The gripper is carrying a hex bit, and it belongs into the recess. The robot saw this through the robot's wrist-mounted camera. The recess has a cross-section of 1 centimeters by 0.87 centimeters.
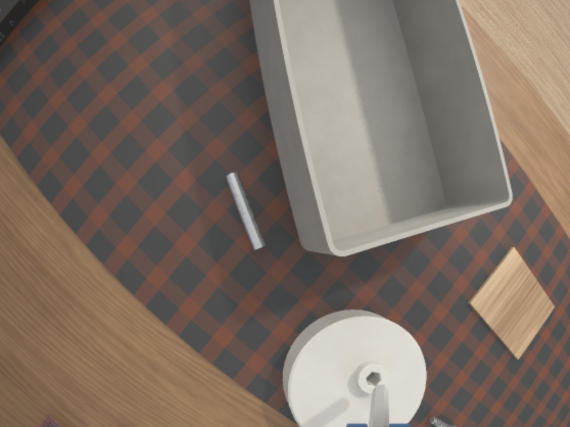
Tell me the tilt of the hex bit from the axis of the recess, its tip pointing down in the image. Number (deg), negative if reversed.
5

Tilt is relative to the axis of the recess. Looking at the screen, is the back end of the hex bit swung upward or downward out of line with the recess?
upward

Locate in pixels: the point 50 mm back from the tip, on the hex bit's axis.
(378, 426)

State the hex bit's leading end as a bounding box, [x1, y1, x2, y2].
[373, 385, 387, 396]

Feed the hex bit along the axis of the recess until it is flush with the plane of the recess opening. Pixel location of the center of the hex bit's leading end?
(370, 381)

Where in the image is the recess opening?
(373, 379)

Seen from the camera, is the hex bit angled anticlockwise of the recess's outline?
Yes

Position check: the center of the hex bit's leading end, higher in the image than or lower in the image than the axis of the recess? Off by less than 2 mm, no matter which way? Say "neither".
neither
